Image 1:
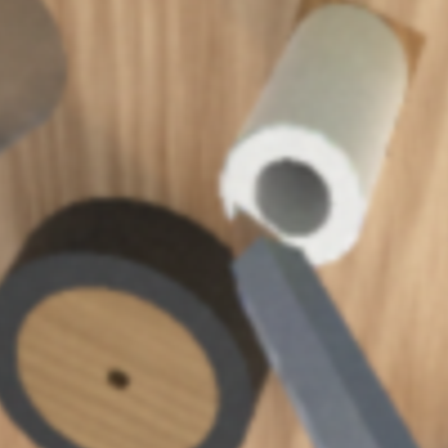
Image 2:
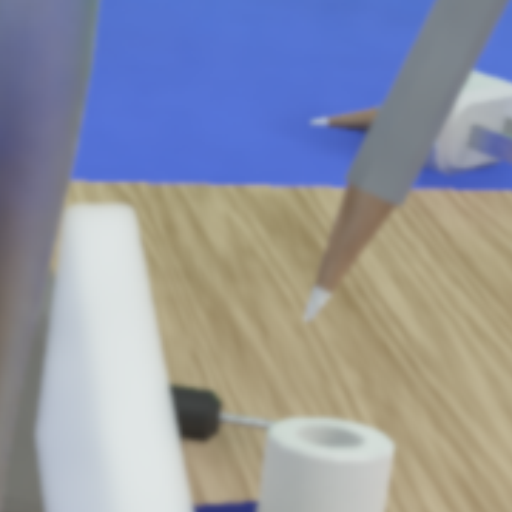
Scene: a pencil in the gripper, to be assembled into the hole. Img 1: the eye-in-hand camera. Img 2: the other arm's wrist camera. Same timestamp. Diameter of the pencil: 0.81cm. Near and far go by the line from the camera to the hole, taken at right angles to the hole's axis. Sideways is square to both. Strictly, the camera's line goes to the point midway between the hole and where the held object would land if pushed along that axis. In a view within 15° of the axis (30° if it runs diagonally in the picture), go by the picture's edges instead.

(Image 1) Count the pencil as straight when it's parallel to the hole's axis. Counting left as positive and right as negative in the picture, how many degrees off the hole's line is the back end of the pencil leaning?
-19°

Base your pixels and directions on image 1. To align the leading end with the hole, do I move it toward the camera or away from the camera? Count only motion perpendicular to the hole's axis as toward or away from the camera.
Away
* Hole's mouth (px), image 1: (292, 198)
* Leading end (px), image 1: (234, 206)
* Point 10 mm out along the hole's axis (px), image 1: (278, 231)
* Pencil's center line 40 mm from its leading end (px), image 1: (325, 374)
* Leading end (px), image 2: (306, 320)
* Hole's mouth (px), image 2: (330, 436)
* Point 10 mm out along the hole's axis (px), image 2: (340, 363)
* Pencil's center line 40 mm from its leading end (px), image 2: (455, 33)
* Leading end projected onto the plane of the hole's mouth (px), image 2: (293, 426)
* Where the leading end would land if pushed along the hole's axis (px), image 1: (258, 158)
